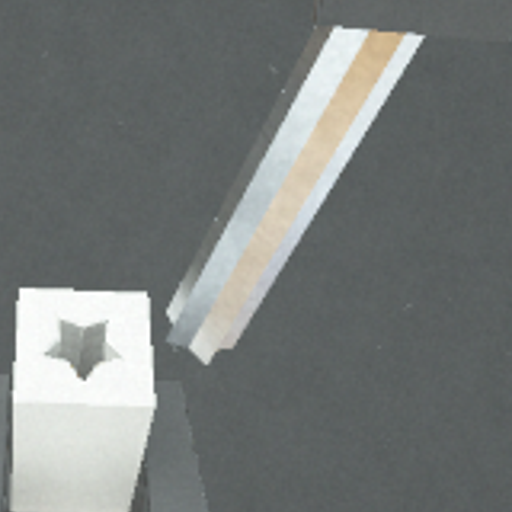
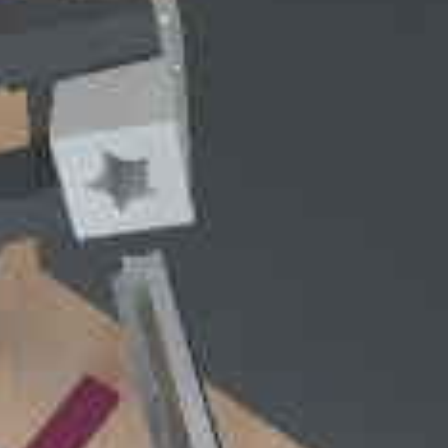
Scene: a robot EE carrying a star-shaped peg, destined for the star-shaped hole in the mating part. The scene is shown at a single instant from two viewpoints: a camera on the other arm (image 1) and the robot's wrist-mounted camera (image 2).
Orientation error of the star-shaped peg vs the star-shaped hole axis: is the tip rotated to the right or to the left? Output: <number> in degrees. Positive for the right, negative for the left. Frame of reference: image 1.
-12

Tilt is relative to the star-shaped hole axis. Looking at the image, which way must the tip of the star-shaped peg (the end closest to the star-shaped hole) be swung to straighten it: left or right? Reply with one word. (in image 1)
right

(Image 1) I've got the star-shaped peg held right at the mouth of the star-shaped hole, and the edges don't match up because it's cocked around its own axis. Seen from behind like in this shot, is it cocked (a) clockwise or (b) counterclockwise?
b

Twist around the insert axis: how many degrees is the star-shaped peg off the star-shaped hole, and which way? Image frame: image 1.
9°, counterclockwise

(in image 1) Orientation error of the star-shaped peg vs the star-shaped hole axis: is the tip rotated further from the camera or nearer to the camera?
nearer

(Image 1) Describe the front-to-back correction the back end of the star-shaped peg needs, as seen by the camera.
Leaning toward the camera
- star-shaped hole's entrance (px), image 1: (83, 344)
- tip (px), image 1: (195, 336)
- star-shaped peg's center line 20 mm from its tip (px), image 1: (272, 200)
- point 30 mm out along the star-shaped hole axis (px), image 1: (107, 150)
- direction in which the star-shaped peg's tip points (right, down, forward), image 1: [-0.29, 0.71, 0.64]
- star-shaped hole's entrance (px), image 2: (123, 182)
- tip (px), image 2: (140, 269)
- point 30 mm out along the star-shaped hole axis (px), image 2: (121, 330)
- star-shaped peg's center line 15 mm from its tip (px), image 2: (163, 354)
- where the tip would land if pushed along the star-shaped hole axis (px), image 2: (140, 258)
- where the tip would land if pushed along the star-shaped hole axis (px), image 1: (191, 349)

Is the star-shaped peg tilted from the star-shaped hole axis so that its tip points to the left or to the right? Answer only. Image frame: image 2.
left

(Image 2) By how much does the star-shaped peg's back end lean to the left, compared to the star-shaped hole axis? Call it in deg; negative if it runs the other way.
-12
